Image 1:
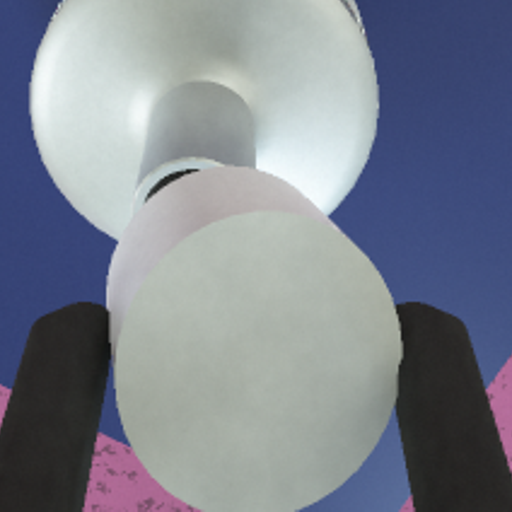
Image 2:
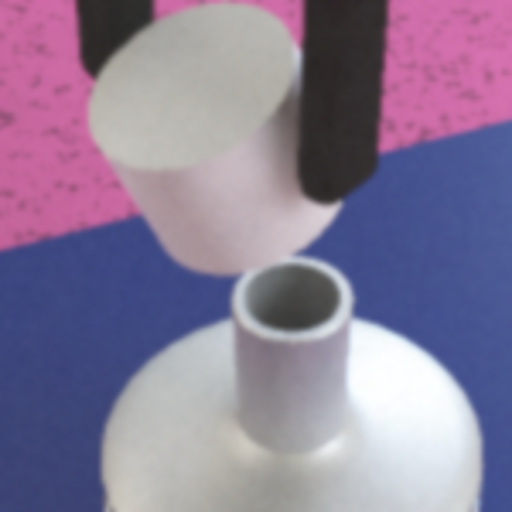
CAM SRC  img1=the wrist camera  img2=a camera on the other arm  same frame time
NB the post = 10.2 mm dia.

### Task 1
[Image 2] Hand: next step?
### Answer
Tilt the held object's rear end 19° right and 7° to the far side, pivoting on its leading end. Move the held object 3.2 mm right and 0.7 mm to the near side. Then slide it straight on.

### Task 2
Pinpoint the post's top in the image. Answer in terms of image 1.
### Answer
[193, 216]

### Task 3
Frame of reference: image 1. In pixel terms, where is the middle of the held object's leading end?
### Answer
[225, 286]

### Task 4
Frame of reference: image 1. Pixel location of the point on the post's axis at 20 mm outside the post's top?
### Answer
[175, 401]

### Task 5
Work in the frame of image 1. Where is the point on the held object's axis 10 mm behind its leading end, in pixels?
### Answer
[252, 341]

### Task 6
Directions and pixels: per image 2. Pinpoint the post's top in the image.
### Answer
[292, 297]

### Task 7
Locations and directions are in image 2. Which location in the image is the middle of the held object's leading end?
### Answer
[252, 193]

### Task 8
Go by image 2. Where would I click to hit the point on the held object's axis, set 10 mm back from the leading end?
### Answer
[206, 111]

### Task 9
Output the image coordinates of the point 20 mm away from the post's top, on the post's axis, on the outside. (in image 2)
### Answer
[291, 111]

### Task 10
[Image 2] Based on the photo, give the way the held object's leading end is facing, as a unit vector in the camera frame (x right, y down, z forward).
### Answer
[0.29, 0.58, 0.76]

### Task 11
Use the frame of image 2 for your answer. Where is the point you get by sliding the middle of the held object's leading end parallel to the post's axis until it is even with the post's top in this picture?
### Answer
[255, 291]

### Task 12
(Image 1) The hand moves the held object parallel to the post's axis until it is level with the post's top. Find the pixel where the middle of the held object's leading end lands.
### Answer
[229, 199]

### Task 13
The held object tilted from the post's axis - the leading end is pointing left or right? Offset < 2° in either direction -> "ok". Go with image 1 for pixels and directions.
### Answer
left

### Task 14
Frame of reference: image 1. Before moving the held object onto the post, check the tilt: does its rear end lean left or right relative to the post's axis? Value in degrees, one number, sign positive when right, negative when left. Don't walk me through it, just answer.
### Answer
9
